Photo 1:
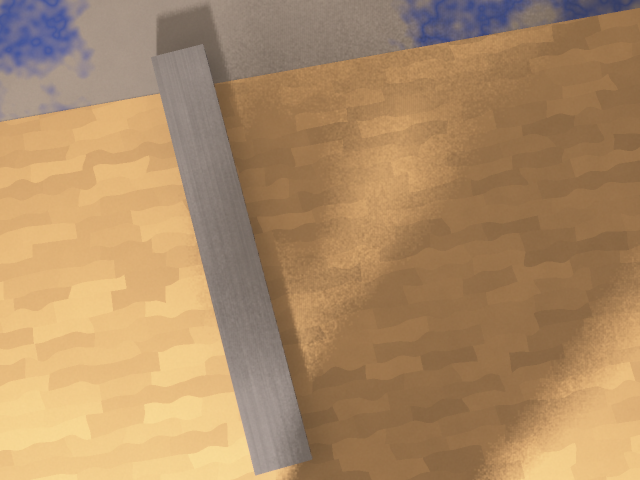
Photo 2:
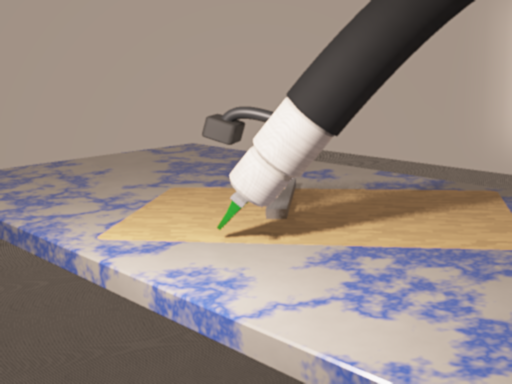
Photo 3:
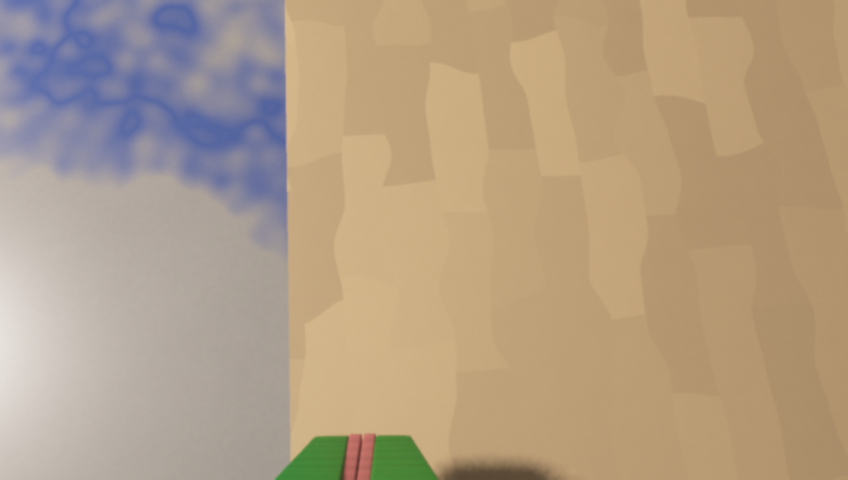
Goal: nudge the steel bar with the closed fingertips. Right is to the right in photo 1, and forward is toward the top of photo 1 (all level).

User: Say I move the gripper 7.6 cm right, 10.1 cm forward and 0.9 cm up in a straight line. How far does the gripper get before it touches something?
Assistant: All the way
